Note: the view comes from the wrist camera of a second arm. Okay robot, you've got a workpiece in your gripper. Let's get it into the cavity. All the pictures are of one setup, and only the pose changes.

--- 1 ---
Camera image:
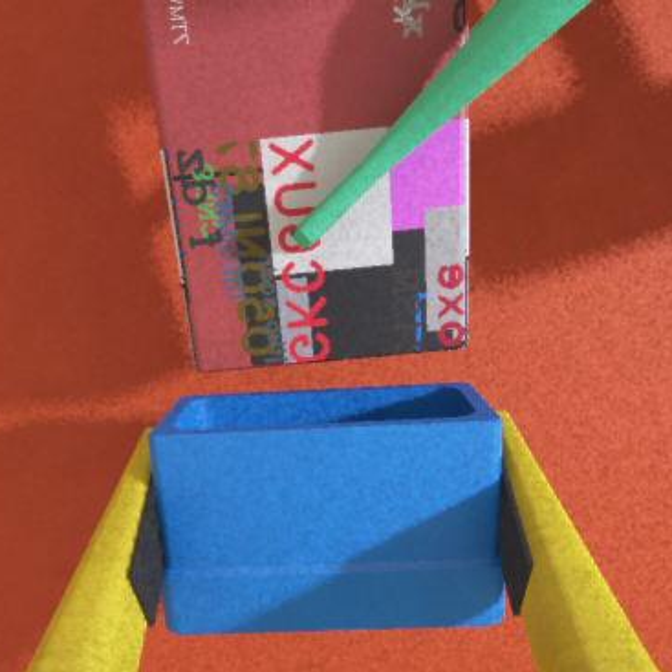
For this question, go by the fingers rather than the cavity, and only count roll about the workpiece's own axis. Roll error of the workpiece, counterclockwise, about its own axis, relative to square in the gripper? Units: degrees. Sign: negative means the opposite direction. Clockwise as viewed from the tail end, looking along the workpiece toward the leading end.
0

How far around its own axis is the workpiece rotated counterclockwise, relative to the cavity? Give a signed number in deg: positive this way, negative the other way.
3

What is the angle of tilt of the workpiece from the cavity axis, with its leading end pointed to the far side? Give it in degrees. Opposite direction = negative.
5

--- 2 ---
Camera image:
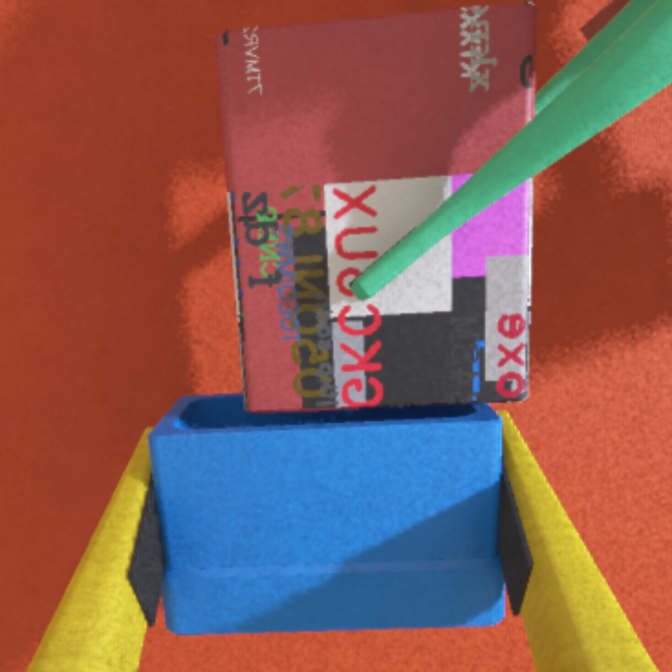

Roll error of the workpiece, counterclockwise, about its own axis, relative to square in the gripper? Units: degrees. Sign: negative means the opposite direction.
0

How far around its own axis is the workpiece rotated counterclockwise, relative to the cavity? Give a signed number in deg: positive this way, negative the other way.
-2

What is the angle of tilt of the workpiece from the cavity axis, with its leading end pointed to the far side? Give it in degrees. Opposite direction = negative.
-3

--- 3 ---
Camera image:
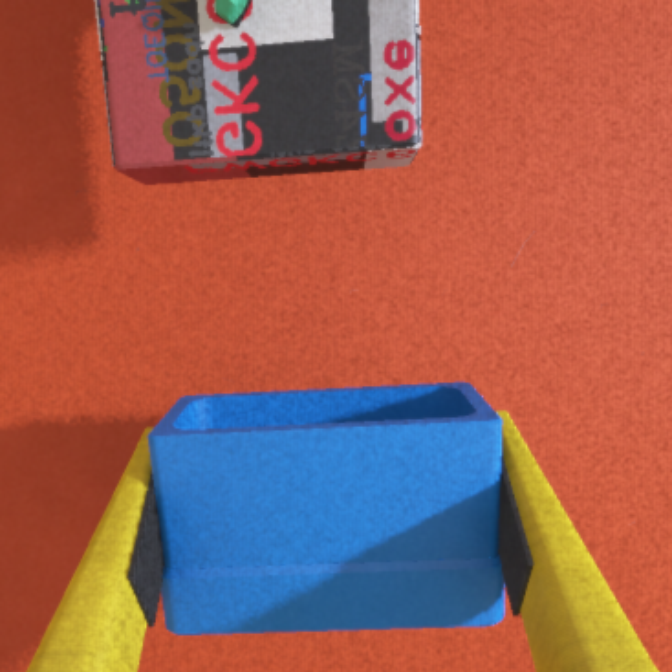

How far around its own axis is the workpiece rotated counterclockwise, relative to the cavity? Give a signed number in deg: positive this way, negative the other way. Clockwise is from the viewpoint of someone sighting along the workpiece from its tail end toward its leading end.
-1

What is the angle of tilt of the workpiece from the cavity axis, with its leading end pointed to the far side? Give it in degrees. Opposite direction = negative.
-5

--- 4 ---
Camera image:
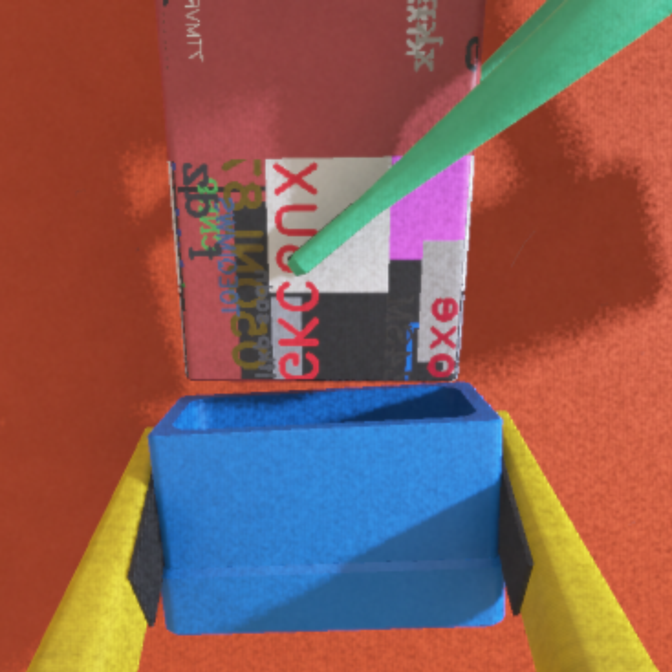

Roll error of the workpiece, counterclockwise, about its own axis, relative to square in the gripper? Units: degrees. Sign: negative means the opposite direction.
0

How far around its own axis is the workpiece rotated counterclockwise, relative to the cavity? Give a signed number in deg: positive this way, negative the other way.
-1

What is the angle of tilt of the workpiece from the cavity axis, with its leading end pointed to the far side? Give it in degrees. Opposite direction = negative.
5

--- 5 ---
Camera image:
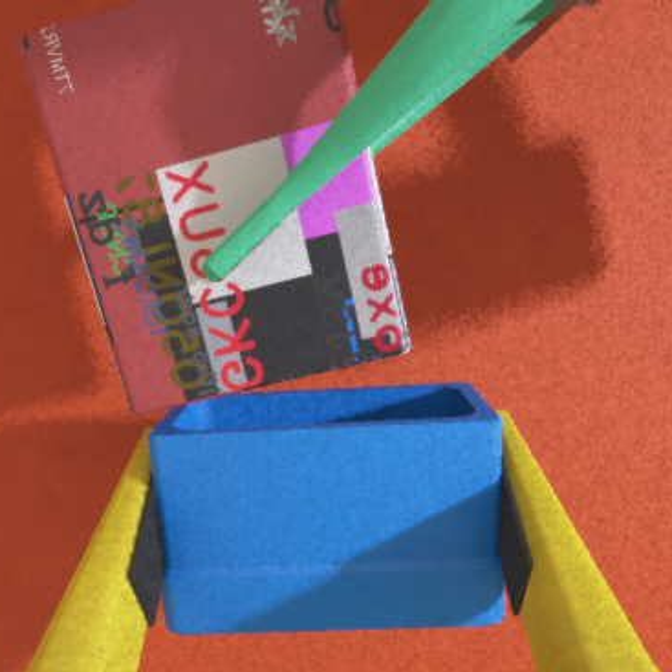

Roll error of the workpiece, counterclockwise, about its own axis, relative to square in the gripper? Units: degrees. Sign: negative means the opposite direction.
0

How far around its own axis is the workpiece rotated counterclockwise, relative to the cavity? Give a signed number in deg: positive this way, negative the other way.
-1

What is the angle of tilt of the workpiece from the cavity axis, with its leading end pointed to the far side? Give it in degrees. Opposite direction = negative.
-4

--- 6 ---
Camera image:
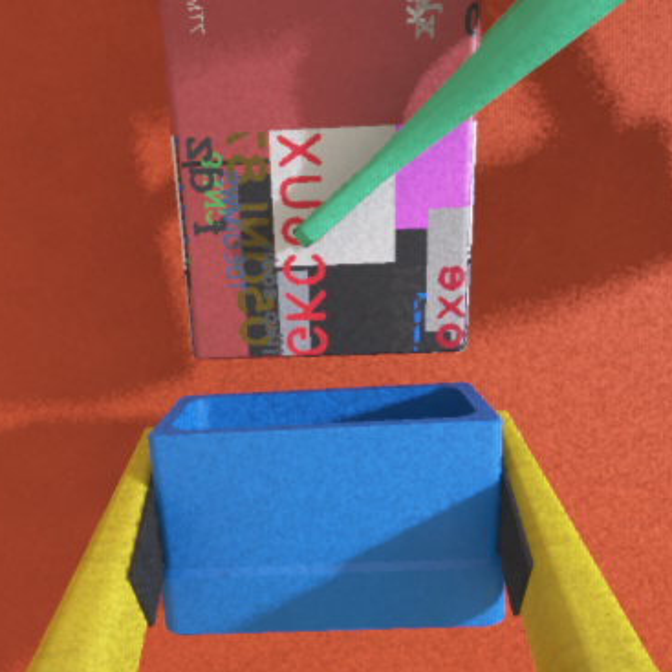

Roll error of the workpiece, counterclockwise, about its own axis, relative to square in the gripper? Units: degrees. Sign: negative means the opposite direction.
0

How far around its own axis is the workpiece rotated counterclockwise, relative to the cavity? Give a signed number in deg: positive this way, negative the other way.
0

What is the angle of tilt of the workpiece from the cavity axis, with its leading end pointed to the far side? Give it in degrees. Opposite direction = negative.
3

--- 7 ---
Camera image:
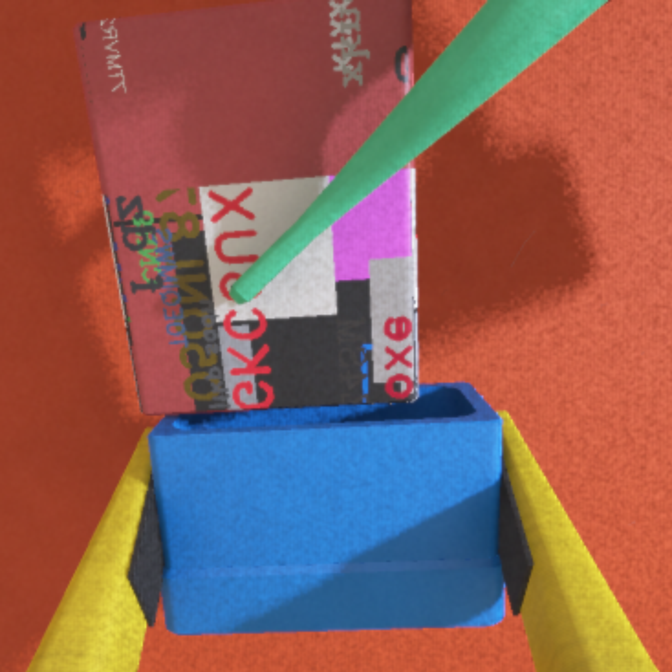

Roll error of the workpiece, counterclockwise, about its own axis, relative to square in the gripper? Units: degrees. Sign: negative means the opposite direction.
0

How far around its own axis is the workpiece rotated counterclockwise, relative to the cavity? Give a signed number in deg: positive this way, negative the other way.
-2

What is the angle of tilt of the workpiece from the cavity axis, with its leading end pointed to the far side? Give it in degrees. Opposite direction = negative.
4

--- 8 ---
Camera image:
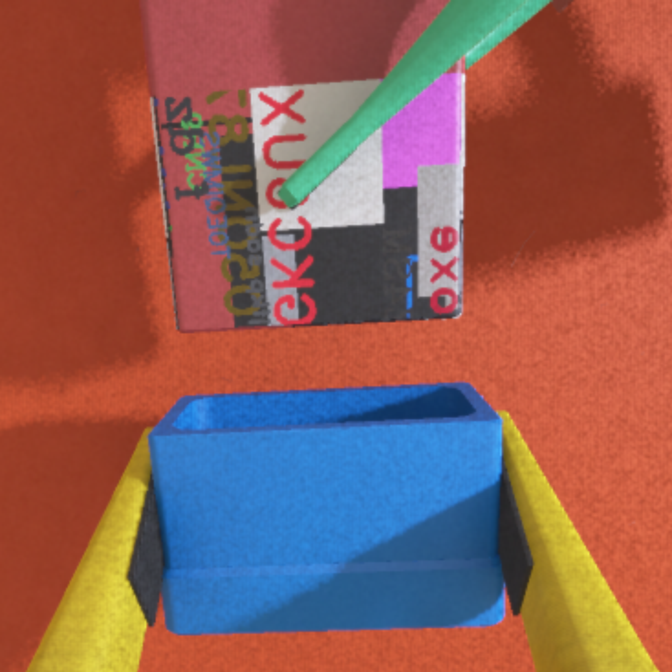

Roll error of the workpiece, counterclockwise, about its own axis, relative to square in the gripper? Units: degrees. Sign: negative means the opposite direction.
0

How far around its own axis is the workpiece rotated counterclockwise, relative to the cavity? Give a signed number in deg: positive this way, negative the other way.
0

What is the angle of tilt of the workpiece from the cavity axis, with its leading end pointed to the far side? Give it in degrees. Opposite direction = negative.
0
